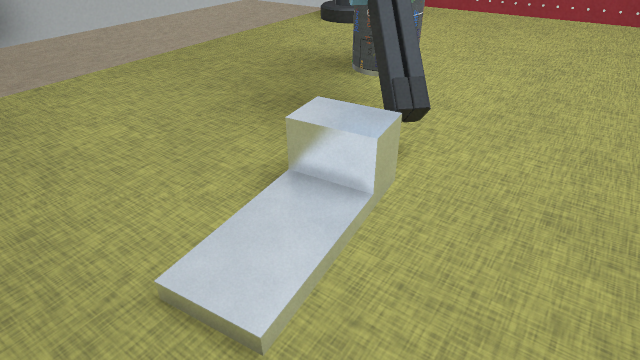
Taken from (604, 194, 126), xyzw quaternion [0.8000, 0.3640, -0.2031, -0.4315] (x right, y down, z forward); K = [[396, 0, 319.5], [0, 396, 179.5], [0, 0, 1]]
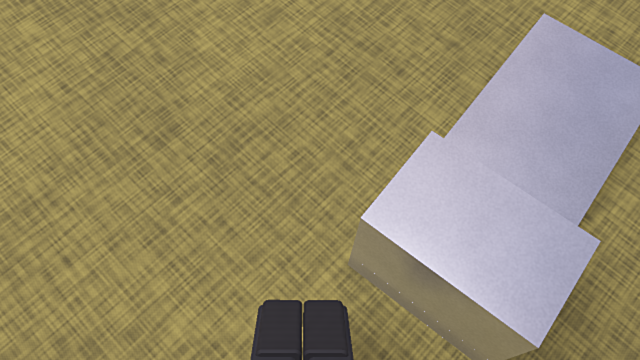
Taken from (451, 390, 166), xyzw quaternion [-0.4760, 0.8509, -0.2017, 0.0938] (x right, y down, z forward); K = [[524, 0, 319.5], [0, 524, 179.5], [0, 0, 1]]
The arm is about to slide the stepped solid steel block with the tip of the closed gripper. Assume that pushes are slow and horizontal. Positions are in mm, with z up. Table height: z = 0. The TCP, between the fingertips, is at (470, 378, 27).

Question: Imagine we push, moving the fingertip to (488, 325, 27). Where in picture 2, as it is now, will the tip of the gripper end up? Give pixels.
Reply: (426, 186)

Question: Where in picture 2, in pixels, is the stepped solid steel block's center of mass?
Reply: (496, 199)

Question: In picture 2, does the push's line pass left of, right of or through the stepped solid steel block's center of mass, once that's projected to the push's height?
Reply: Left of it

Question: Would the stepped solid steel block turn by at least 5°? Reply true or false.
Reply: true

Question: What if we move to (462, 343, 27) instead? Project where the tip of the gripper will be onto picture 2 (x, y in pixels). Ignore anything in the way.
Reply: (428, 292)
